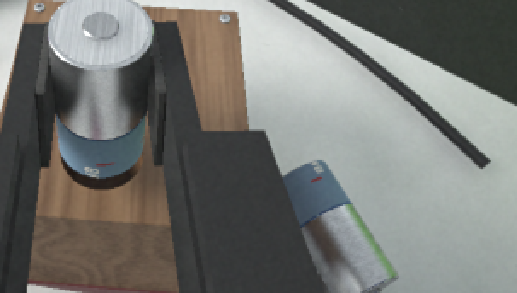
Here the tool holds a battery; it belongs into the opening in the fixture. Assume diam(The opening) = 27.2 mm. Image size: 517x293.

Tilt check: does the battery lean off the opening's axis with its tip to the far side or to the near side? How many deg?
0°
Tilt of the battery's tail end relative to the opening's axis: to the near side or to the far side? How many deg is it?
0°
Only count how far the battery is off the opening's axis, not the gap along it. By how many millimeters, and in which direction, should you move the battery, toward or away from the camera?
5 mm away from the camera
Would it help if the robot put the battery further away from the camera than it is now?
Yes
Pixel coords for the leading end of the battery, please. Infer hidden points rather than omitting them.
(101, 139)
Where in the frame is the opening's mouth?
(102, 151)
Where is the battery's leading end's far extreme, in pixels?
(100, 104)
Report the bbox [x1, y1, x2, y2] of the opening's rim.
[60, 116, 143, 190]
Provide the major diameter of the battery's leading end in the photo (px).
85 px
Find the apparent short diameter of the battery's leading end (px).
74 px
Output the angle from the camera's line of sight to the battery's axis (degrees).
32°
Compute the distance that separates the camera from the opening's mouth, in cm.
20.3 cm
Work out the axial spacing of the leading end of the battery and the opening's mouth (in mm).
15 mm
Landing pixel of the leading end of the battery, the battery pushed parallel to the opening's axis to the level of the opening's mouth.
(101, 164)
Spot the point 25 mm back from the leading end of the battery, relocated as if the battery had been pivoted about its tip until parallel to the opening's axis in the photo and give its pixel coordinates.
(100, 90)
